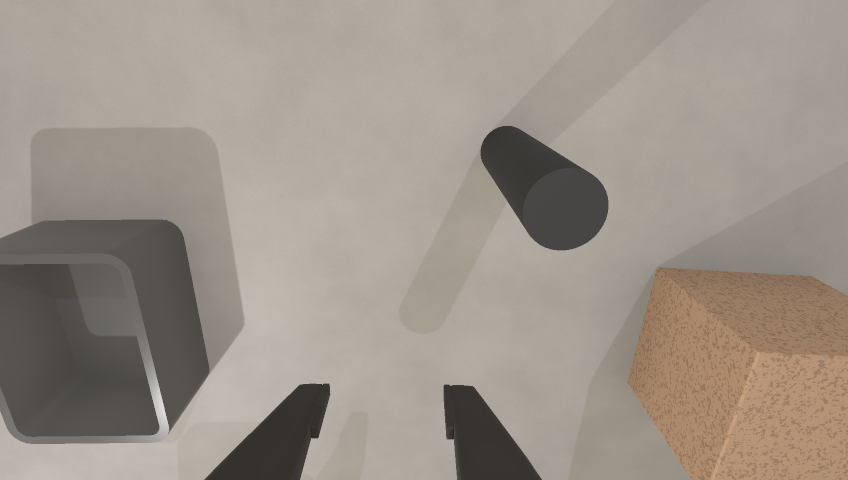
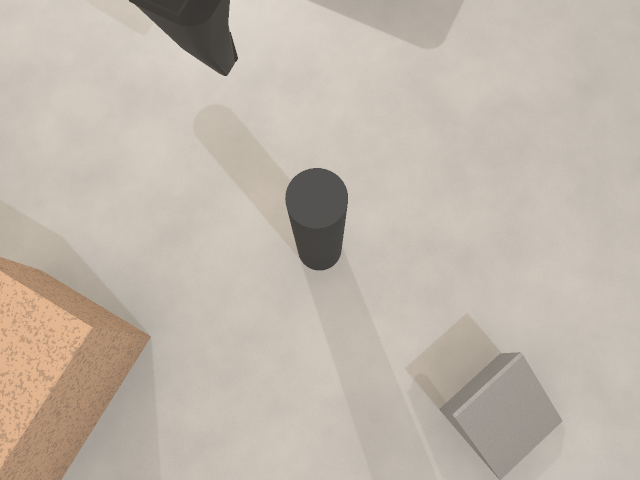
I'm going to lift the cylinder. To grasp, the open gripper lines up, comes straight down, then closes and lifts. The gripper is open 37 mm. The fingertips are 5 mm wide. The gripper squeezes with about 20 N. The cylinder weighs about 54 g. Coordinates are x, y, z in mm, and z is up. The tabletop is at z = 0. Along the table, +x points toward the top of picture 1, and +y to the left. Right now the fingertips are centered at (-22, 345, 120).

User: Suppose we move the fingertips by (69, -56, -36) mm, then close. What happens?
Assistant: A finger catches its edge, and pushes it aside.

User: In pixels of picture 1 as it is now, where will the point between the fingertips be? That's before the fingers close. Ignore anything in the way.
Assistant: (547, 157)

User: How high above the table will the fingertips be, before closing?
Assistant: 84 mm

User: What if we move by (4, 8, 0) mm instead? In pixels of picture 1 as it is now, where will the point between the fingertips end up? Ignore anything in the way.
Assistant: (363, 377)

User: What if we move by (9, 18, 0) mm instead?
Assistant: (329, 366)

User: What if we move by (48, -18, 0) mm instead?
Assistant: (445, 251)

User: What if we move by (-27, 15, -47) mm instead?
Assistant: (361, 371)
